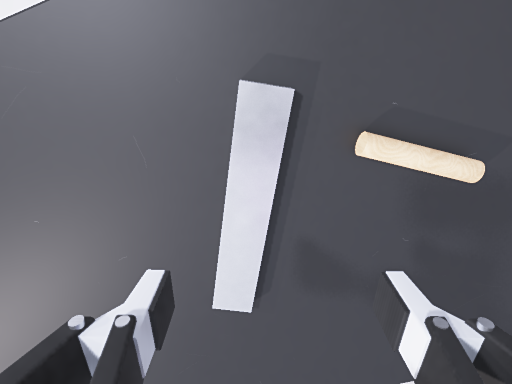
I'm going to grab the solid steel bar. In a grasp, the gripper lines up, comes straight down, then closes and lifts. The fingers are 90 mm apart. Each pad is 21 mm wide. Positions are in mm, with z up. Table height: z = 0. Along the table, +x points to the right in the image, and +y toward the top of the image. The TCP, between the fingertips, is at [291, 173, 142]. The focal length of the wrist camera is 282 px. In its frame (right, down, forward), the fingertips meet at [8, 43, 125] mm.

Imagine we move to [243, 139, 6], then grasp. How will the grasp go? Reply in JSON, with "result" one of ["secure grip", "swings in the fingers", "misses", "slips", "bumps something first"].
{"result": "bumps something first"}

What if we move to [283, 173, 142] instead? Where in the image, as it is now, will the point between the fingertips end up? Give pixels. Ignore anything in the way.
[256, 289]

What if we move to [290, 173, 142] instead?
[273, 289]
